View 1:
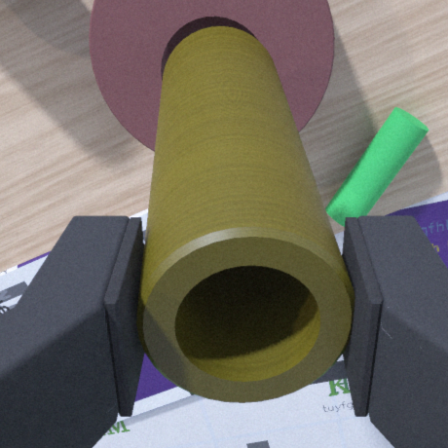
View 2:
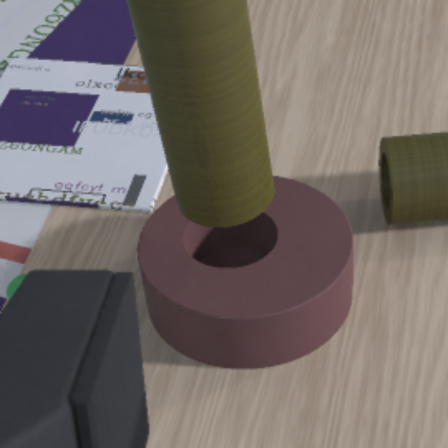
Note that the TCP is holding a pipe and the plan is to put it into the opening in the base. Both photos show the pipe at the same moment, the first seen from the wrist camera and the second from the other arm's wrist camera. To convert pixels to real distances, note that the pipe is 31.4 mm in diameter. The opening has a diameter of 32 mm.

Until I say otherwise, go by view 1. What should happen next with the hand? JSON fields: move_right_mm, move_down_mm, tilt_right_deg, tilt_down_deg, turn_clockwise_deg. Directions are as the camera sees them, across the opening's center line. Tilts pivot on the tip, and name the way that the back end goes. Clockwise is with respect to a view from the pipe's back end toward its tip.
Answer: {"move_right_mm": -2.4, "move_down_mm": 1.6, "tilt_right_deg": -4, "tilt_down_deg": -2, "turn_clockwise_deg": 0}

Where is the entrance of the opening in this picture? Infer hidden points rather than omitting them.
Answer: [214, 73]

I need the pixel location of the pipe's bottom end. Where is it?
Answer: [220, 86]

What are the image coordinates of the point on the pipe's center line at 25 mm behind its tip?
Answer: [224, 119]

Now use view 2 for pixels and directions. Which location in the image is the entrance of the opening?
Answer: [230, 235]

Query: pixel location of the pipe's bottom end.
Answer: [225, 193]

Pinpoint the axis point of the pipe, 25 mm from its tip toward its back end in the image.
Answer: [212, 129]

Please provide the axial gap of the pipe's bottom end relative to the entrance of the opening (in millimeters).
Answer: 20

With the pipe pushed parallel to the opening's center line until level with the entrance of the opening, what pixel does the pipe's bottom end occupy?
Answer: [230, 241]

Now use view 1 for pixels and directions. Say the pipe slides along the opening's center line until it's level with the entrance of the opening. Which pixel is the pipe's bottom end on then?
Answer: [222, 67]
